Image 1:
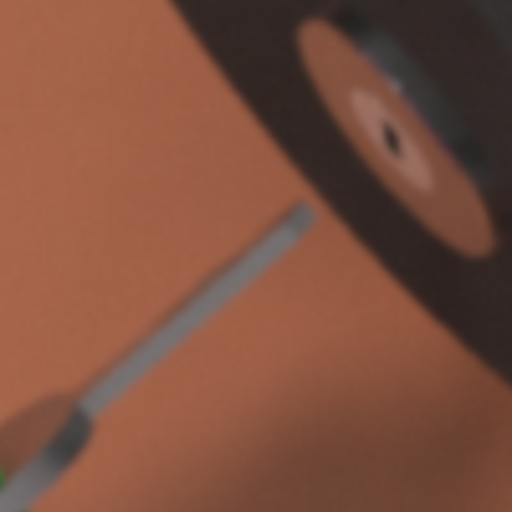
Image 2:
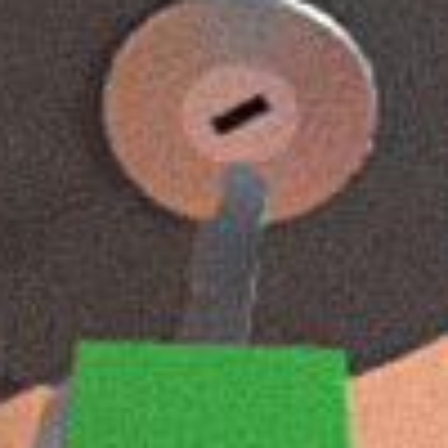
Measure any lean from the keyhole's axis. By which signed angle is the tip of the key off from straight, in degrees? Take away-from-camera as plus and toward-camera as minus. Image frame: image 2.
-3°

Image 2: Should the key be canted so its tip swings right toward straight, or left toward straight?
Left

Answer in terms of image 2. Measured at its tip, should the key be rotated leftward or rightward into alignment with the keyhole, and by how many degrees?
Leftward, 5°

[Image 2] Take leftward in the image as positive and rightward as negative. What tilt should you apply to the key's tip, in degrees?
5°

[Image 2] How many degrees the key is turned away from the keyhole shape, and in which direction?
33° clockwise
